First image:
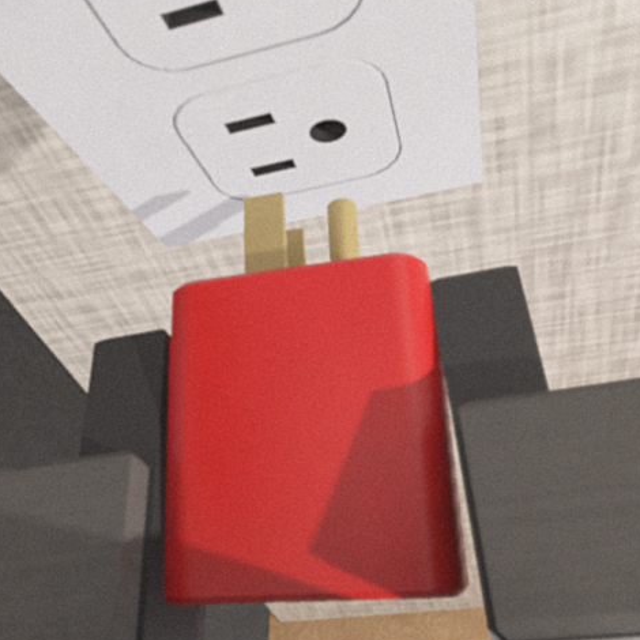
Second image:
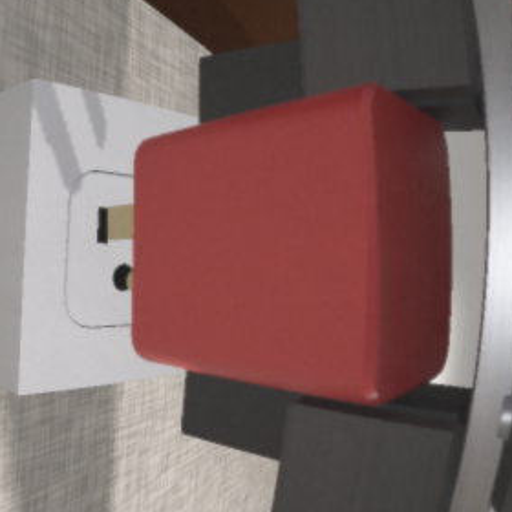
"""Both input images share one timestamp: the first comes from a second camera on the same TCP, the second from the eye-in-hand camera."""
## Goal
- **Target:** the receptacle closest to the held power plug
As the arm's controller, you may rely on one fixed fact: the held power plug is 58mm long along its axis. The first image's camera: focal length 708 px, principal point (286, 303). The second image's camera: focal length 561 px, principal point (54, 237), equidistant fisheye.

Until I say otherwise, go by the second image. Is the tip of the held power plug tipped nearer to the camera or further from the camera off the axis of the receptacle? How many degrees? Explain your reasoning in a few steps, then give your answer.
Tip at (135, 251)
50 mm back along its center line: (365, 246)
If it were straight, that would be at (370, 266)
The difference has a component of 5.5 px nearer to the camera
At about 3.05 px/mm, that's 5.5 / 3.05 = 1.8 mm
Its back end leans asin(1.8 / 50) = 2° that way, so its tip points further from the camera
Answer: further, 2 degrees

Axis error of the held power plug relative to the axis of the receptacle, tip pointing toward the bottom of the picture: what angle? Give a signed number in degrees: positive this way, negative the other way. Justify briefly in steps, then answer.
Tip at (135, 251)
50 mm back along its center line: (365, 246)
If it were straight, that would be at (370, 266)
The difference has a component of 20.1 px toward the top of the picture
At about 7.46 px/mm, that's 20.1 / 7.46 = 2.7 mm
Its back end leans asin(2.7 / 50) = 3° that way, so its tip points toward the bottom of the picture
Answer: 3

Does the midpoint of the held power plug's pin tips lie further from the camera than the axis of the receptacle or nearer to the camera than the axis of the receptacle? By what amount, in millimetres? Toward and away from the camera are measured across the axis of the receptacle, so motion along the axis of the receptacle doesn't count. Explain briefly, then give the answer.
The second image: tip at (135, 251), receptacle at (125, 250)
The first image: tip at (305, 209), receptacle at (292, 139)
Let g be the gap along the axis, d the offset away from the second image's camera, and s the offset downward in the second image
s ≈ 0.0 mm
In the second image it looks 2.1 mm out along the axis: 0.64 g + 0.77 d = 2.1
In the first image it looks 11.2 mm out along the axis: 0.8 g - 0.59 d - 0.11 s = 11.2
Solving: g = 9.9 mm, d = -5.5 mm
Answer: nearer, 5.5 mm
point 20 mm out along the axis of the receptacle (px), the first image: (303, 249)
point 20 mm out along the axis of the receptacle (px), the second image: (191, 255)
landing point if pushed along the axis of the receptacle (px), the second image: (104, 249)
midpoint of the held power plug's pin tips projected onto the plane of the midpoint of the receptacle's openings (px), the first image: (300, 158)
